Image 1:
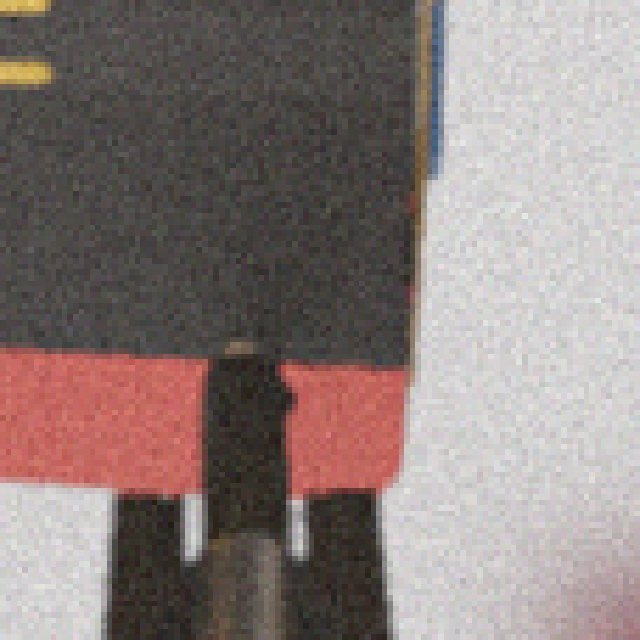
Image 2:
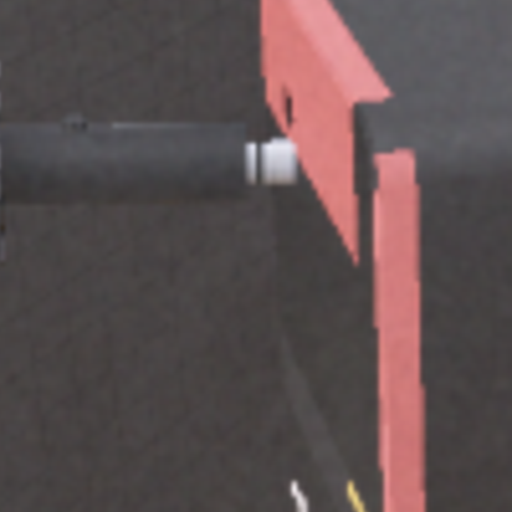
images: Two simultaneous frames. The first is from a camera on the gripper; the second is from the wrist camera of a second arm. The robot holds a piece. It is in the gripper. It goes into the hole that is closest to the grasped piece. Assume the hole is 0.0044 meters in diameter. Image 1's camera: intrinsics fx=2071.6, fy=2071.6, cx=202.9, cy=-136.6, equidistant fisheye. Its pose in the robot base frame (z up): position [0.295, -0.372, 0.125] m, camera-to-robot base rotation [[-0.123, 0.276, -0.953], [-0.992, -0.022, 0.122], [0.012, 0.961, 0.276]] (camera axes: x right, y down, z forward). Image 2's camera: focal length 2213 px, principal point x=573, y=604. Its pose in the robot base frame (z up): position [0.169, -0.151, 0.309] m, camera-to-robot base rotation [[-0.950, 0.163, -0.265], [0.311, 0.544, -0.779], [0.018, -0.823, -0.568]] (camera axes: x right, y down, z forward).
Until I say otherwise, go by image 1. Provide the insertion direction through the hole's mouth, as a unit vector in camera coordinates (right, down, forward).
[0.12, -0.28, 0.95]
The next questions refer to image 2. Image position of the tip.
x=293, y=161
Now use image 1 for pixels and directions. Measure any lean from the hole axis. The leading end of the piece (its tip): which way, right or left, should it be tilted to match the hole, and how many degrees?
Right, 6.9°
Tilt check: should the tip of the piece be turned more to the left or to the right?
right
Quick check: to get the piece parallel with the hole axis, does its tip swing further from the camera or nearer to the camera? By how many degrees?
Further, 1.7°
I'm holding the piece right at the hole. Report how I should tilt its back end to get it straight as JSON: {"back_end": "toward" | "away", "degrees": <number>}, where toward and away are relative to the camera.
{"back_end": "toward", "degrees": 1.7}
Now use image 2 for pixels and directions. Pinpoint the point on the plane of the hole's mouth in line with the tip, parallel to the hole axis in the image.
x=296, y=161
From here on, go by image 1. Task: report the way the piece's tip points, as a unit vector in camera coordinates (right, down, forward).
[0.01, -0.32, 0.95]
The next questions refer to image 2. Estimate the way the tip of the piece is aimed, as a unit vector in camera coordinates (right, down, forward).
[0.98, -0.06, 0.20]
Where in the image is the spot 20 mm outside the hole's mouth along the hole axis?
x=83, y=129
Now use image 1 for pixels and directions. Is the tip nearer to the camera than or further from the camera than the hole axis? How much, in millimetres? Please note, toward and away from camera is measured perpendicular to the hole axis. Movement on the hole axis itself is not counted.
Nearer, 3.9 mm
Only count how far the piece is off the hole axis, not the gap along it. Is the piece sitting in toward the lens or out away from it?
in
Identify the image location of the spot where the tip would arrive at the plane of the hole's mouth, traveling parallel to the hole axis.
x=243, y=356
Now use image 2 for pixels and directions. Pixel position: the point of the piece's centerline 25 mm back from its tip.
x=33, y=166
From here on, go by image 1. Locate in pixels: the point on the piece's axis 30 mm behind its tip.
x=246, y=559
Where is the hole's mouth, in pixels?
x=274, y=399
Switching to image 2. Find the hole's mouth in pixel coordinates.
x=288, y=107
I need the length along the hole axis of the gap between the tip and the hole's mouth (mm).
0.3 mm
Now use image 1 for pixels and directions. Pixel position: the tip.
x=243, y=358
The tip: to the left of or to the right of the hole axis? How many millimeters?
Left, 3.5 mm
